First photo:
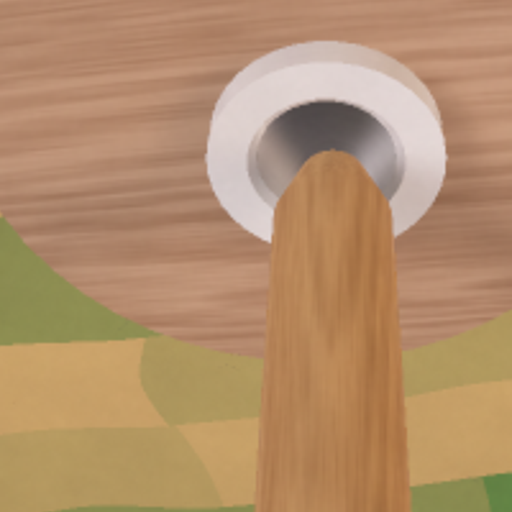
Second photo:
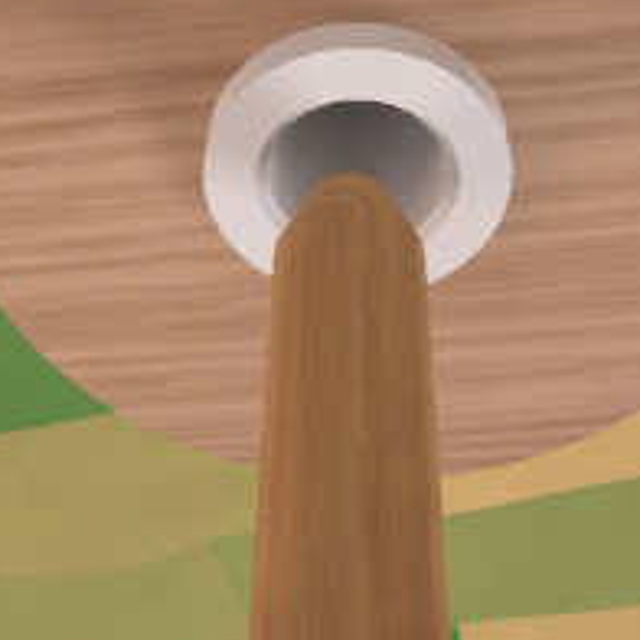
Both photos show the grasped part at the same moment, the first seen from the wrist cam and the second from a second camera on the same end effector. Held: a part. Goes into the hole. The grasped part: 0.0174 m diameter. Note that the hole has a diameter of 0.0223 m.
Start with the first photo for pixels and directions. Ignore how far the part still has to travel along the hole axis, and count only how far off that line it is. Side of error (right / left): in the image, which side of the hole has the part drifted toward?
Right

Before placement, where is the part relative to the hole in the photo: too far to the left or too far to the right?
It's too far to the right.
